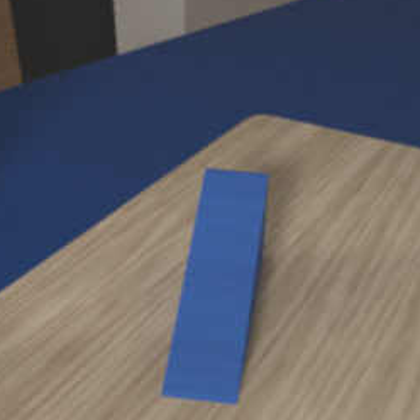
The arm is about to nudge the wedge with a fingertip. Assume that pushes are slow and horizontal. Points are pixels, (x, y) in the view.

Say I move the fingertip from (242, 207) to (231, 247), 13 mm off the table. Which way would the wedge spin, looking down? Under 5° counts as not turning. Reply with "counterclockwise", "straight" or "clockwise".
straight
